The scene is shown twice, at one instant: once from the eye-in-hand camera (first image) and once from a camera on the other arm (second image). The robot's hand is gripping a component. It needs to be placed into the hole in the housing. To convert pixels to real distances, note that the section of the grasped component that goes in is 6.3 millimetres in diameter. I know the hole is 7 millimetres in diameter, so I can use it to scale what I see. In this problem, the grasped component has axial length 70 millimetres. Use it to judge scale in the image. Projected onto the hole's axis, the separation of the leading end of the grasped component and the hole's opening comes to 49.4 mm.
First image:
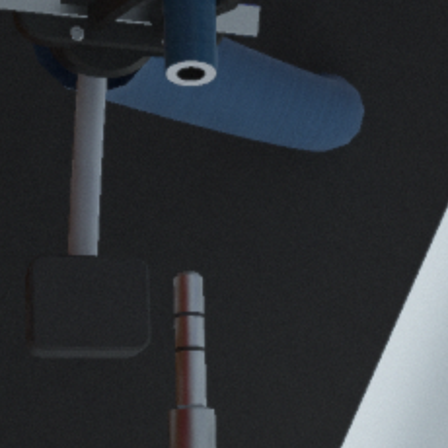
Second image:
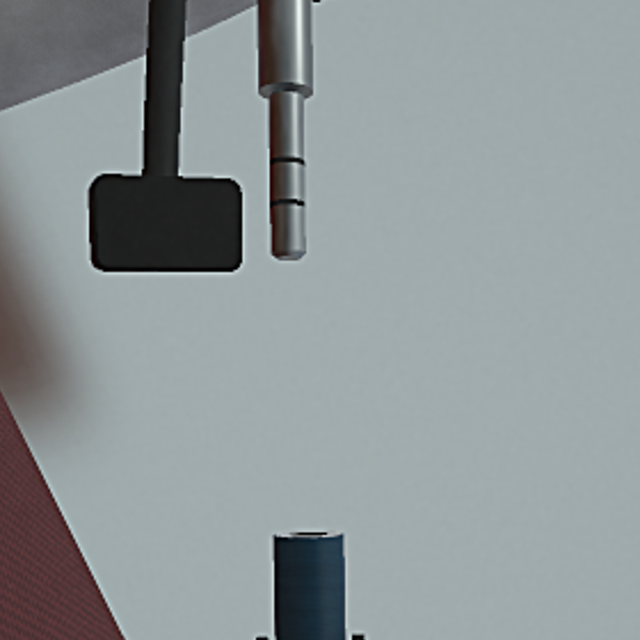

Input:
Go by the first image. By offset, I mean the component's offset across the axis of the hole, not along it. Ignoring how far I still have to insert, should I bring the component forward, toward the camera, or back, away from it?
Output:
I should bring it back.
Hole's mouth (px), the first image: (191, 73)
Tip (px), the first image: (188, 274)
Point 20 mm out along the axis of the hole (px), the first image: (193, 154)
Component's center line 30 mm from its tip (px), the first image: (191, 410)
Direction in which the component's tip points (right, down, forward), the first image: [-0.03, -0.99, 0.16]
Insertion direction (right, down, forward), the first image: [-0.03, -0.99, 0.16]
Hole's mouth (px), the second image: (308, 534)
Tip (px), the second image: (288, 258)
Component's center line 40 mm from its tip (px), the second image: (285, 37)
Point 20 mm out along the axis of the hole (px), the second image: (307, 420)
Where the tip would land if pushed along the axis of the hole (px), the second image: (292, 533)
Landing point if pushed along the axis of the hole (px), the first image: (182, 65)
